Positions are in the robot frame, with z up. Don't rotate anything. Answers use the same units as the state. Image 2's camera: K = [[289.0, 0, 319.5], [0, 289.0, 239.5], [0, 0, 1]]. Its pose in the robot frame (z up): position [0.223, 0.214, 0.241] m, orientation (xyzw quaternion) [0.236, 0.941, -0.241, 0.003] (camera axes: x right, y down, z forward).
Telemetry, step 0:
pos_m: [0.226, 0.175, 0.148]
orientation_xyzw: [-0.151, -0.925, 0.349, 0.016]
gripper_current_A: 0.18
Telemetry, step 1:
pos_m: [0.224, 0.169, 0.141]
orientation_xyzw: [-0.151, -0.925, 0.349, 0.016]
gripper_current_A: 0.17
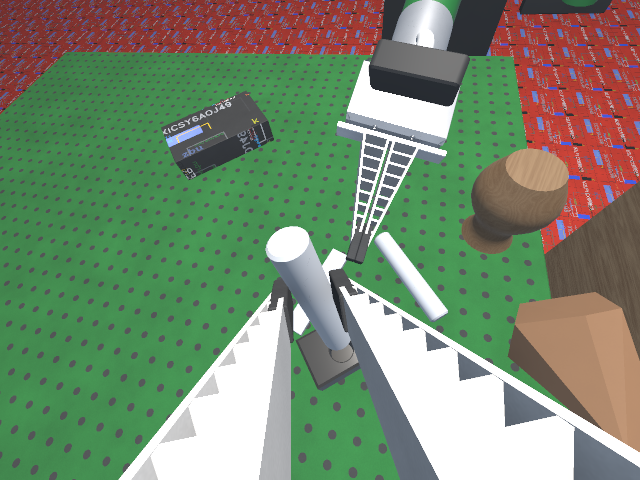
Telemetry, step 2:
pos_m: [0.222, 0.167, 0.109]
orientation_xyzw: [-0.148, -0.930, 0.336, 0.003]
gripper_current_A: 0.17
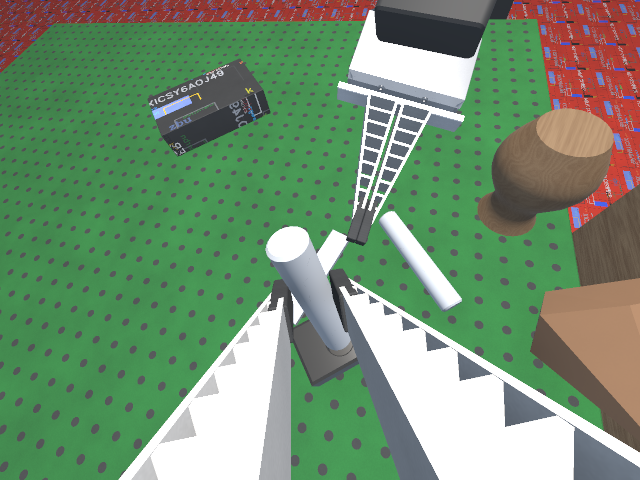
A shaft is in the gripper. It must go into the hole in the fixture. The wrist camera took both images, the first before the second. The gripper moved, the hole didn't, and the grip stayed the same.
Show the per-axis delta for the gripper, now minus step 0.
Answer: [-0.004, -0.008, -0.039]

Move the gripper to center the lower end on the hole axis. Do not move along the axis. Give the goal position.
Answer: [0.222, 0.167, 0.109]
